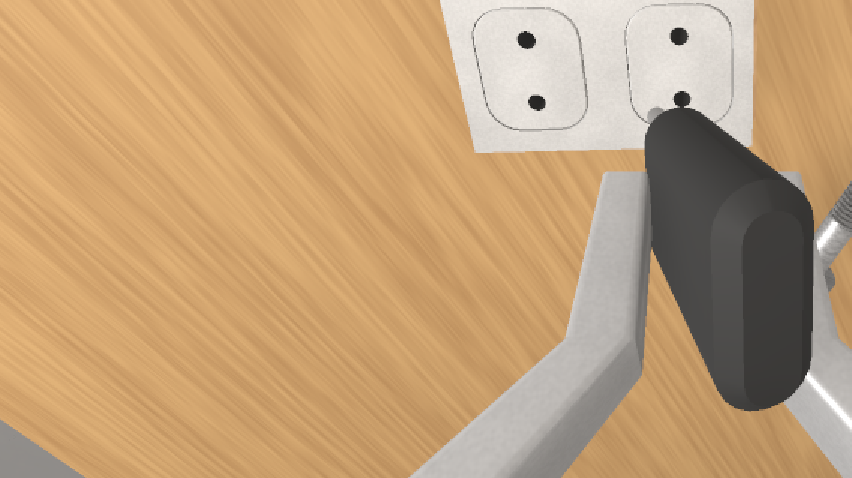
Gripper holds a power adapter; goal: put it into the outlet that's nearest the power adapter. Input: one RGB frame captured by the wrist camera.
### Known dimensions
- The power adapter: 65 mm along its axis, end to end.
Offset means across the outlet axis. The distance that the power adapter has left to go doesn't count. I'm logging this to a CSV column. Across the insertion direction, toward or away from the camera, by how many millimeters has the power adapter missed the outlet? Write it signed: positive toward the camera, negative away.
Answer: -6.4
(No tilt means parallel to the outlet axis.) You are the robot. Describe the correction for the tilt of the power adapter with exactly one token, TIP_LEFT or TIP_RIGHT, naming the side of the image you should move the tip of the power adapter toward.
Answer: TIP_RIGHT
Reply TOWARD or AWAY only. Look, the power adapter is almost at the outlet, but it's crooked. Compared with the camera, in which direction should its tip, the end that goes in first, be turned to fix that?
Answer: TOWARD
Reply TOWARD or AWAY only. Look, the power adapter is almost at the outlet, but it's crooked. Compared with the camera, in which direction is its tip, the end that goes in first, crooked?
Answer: AWAY
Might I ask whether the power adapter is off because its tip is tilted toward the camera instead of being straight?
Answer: No
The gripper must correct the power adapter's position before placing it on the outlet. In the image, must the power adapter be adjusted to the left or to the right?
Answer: To the right
